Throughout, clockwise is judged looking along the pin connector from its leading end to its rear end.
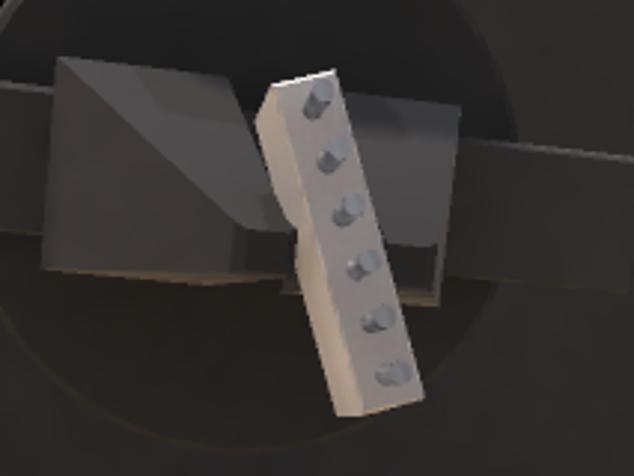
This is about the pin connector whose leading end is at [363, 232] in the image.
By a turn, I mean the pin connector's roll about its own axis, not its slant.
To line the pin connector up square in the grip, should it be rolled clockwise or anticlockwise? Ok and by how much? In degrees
Clockwise, 20°
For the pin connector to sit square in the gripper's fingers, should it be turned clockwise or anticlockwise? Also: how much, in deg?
Clockwise, 20°
